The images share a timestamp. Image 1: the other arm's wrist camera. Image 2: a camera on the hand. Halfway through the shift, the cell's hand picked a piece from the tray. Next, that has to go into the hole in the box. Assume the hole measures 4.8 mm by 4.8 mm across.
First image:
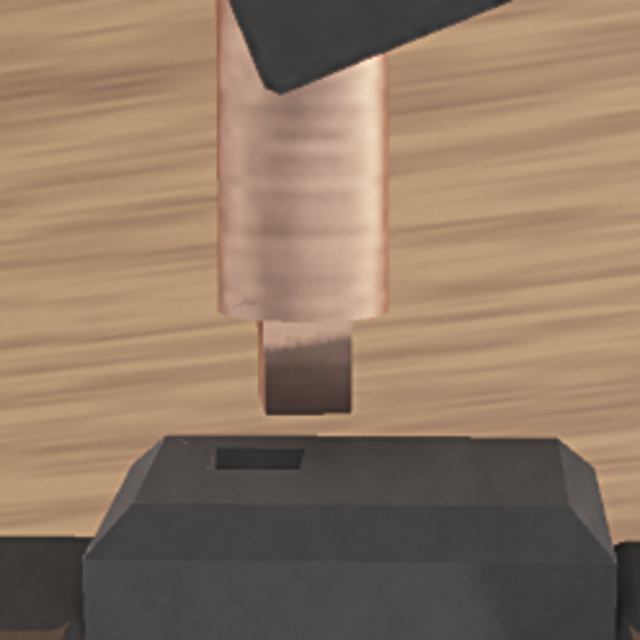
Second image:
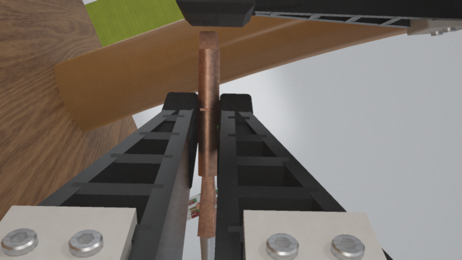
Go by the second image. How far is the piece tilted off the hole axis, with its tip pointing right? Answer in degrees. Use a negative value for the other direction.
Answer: -0.8
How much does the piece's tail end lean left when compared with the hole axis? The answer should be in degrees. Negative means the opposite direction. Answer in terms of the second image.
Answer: -0.8
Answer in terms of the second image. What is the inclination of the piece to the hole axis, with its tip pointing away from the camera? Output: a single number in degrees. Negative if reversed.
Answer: 0.5
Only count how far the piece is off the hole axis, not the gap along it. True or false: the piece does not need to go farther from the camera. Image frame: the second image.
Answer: False
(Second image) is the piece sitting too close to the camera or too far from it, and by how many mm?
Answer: too close to the camera, 2.5 mm
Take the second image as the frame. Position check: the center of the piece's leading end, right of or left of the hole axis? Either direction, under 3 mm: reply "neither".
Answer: neither
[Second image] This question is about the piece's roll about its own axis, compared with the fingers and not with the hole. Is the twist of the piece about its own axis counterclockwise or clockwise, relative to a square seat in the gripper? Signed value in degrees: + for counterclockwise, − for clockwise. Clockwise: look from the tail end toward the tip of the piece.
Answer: 8.4
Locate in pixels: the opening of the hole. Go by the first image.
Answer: (256, 458)
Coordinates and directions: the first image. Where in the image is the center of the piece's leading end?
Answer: (304, 405)
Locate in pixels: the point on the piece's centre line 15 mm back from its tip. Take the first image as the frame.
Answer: (303, 108)
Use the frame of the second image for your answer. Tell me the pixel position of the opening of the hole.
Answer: (210, 23)
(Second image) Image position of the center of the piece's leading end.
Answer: (208, 32)
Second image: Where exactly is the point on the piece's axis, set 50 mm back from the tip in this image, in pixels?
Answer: (208, 211)
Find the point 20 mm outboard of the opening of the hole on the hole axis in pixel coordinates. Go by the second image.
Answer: (208, 95)
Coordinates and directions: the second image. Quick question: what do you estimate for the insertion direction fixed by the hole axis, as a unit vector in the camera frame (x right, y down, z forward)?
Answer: [0.02, -1.00, -0.07]
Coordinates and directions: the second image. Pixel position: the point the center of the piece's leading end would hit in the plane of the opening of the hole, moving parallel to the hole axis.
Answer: (209, 22)
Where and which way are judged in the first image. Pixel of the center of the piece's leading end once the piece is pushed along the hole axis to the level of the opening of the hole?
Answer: (305, 458)
